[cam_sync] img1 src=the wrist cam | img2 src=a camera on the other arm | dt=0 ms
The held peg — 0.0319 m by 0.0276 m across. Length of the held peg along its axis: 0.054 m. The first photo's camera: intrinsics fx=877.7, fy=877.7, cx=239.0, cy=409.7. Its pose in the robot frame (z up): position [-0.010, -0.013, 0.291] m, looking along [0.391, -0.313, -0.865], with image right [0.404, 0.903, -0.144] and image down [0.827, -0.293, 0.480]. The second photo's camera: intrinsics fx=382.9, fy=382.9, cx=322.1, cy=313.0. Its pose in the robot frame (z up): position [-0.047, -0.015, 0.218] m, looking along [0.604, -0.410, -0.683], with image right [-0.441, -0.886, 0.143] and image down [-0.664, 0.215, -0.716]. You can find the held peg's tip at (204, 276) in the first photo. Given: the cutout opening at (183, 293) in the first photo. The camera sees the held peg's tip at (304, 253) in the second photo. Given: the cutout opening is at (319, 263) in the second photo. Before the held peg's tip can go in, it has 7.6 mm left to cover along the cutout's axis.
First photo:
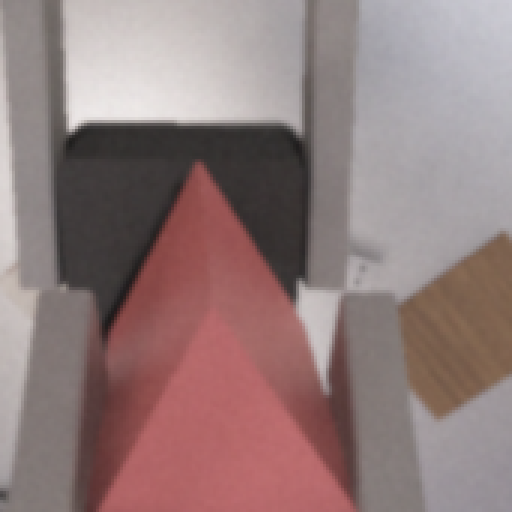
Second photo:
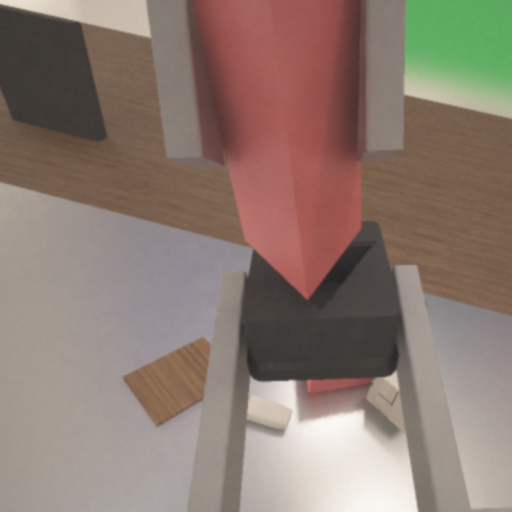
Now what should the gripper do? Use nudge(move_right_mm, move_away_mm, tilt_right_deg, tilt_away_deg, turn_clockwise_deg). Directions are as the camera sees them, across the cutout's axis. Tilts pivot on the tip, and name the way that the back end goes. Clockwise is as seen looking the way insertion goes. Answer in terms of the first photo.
nudge(-3.3, 6.1, -3, -1, 3)
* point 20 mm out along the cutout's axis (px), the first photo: (178, 344)
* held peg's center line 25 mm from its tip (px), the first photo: (210, 346)
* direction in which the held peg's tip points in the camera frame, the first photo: [-0.07, -0.50, 0.86]
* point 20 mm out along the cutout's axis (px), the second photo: (317, 196)
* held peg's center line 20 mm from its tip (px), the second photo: (295, 177)
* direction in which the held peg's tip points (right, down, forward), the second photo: [0.07, 0.73, 0.68]
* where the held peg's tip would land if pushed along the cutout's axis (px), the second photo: (305, 276)
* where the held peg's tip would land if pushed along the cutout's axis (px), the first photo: (205, 260)
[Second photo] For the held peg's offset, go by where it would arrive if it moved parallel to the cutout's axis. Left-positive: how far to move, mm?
-3.9 mm
